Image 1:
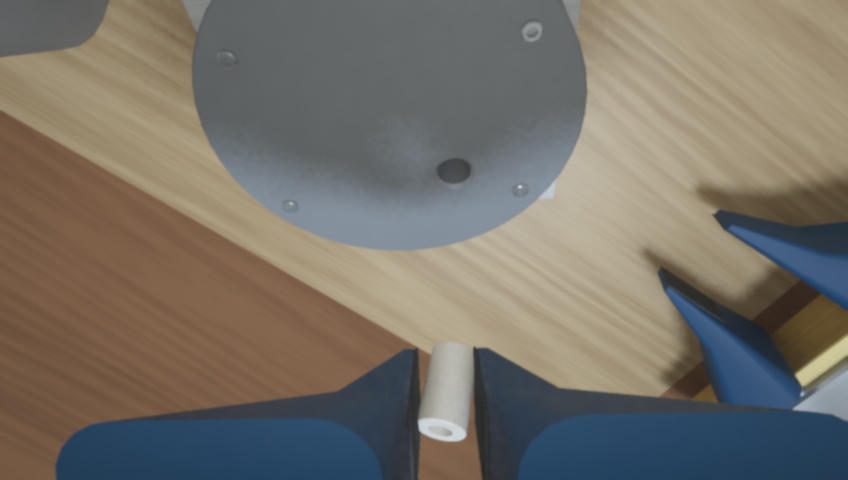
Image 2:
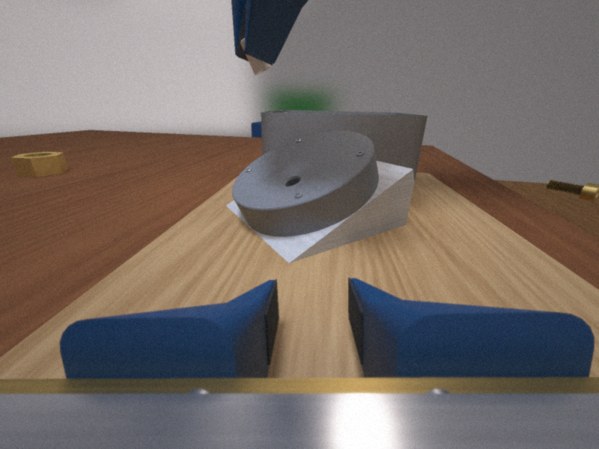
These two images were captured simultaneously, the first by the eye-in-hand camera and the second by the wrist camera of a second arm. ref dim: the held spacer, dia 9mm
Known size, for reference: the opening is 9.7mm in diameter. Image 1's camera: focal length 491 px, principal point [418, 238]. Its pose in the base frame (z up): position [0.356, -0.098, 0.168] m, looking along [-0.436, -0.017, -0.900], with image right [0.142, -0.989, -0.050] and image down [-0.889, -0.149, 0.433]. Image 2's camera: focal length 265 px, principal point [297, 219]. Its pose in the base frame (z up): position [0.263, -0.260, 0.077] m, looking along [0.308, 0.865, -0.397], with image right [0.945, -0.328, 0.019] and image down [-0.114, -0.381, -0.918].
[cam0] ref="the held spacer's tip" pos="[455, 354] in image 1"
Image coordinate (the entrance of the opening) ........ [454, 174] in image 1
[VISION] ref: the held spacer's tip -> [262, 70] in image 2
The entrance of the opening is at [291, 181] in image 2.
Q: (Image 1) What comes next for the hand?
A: Swing the held spacer's back end 12° to the right, pivoting on its tip. Move the held spacer 1.9 mm to the right and 8.0 mm away from the viewer. Then slide it straight in.
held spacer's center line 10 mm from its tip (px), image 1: [445, 403]
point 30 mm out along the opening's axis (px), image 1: [459, 255]
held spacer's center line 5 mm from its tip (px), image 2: [258, 60]
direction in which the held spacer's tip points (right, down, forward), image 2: [0.41, 0.83, 0.38]
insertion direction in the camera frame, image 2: [0.32, 0.76, 0.56]
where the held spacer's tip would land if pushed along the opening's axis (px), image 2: [300, 174]
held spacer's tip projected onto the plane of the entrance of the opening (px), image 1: [446, 152]

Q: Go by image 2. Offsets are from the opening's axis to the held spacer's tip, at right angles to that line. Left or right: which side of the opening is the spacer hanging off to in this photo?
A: right

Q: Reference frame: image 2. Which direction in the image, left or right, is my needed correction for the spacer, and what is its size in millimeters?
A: Left, 6.6 mm
